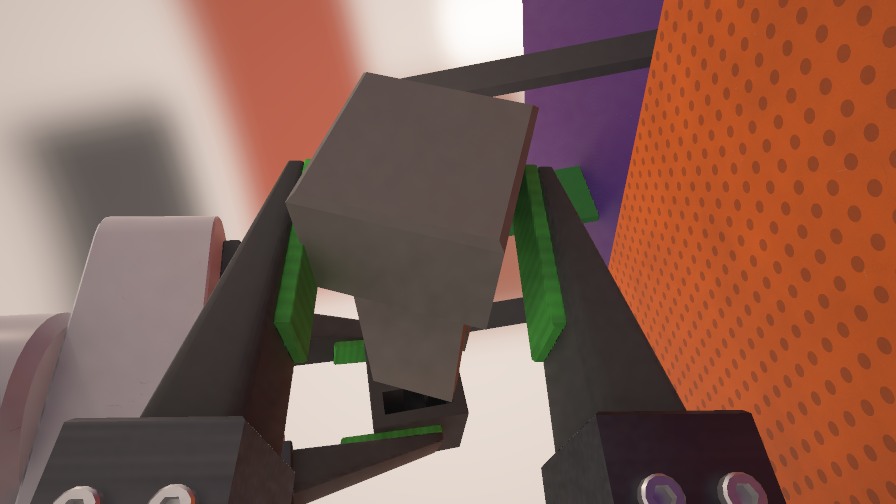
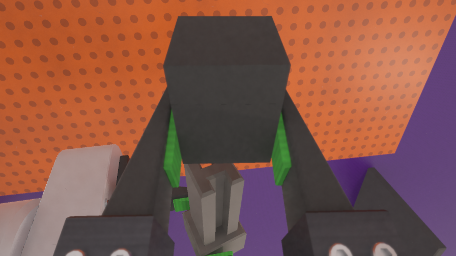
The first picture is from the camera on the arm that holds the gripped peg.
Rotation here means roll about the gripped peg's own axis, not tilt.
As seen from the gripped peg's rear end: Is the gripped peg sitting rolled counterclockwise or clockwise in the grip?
Clockwise
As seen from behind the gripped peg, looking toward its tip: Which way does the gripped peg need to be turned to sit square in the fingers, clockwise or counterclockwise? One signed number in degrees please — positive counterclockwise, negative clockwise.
16.4
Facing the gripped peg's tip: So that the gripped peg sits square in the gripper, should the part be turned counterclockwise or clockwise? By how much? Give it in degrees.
Clockwise, 16.4°
